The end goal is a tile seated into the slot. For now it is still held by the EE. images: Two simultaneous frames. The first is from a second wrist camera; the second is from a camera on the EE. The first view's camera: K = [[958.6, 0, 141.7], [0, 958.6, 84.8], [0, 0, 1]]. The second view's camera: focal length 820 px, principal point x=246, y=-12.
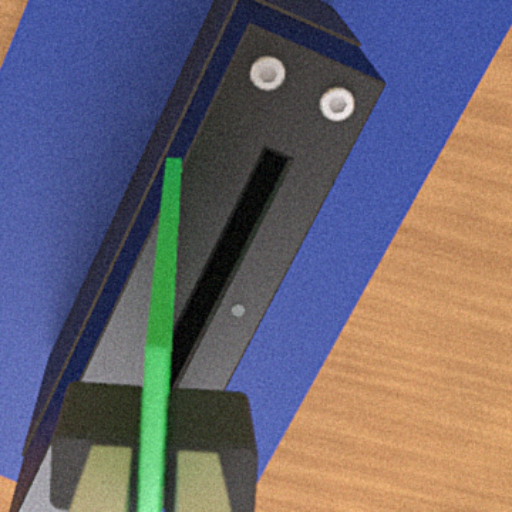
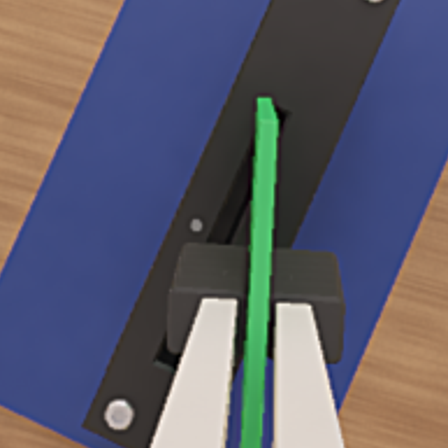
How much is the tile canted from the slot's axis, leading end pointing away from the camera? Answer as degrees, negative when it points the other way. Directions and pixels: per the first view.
-1
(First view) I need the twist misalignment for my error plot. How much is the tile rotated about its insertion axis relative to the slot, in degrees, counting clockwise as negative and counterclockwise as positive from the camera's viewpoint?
21°
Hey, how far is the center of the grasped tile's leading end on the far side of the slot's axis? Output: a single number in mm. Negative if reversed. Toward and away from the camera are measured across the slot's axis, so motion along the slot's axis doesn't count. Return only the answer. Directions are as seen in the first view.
1.1
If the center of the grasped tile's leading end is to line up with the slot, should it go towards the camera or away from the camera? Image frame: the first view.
towards
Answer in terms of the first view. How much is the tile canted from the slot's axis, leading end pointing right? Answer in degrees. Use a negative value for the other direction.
1
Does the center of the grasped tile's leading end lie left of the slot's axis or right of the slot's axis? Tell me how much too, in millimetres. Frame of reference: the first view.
left, 6.3 mm
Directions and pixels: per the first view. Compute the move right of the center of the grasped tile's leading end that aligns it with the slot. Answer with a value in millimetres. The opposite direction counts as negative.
6.3
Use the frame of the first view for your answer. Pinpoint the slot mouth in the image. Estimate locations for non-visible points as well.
x=207, y=296
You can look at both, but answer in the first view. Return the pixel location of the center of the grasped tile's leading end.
x=166, y=307
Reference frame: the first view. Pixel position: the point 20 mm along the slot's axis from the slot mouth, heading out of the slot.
x=208, y=364
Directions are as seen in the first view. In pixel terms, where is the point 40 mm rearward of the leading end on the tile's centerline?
x=152, y=481
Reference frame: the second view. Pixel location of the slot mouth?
x=222, y=237
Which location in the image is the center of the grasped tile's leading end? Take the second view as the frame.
x=256, y=234
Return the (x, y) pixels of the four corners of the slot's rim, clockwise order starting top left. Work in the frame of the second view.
x=269, y=106, x=288, y=114, x=174, y=370, x=156, y=361
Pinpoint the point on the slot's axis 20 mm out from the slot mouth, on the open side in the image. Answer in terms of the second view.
x=216, y=267
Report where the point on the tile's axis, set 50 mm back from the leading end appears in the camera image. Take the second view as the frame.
x=257, y=325
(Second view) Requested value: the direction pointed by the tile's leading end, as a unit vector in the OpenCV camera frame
[0.01, 0.08, 1.00]
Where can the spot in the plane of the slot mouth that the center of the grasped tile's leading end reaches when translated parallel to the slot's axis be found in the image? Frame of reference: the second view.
x=256, y=232
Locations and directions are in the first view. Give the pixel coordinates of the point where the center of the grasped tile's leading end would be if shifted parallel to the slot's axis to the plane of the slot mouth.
x=166, y=301
